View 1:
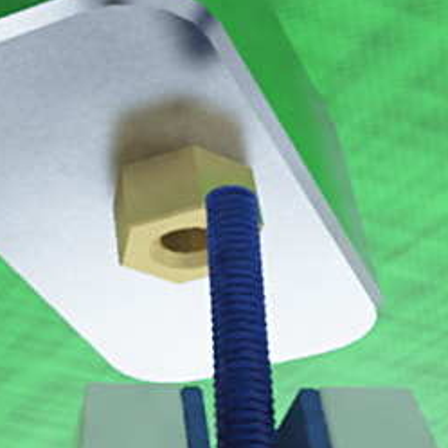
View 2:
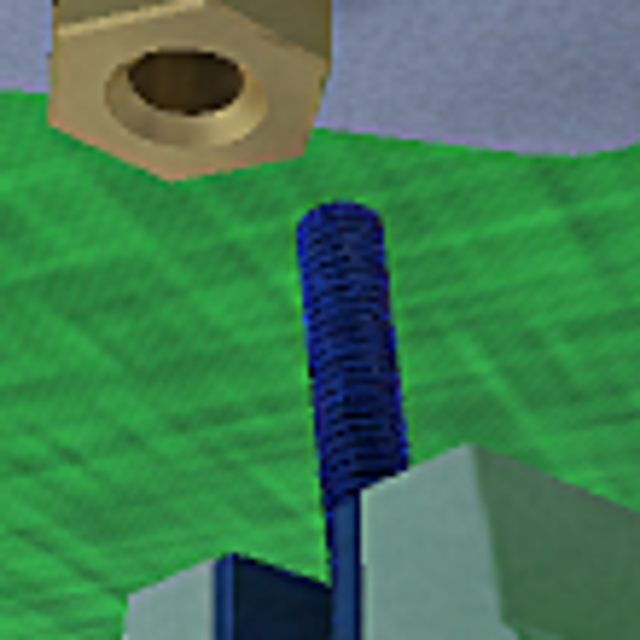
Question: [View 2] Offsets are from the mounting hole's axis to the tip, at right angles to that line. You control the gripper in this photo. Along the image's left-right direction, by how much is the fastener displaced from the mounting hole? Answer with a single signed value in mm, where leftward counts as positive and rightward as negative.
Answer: -9.9 mm
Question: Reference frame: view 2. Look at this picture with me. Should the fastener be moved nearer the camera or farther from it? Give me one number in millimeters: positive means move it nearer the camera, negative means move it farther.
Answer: +10.5 mm
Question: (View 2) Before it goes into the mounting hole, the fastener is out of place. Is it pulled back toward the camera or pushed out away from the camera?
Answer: Pushed out
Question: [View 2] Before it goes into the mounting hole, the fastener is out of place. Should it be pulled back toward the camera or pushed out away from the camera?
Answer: Pulled back
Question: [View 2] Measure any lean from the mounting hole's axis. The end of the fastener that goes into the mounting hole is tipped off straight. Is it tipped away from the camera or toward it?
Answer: away
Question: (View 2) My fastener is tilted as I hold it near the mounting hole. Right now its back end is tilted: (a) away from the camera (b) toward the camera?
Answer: b
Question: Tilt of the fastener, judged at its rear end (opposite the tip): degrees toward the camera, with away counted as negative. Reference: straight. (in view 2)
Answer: 4°
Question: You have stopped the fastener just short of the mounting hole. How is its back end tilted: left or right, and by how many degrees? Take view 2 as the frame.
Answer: Right, 5°
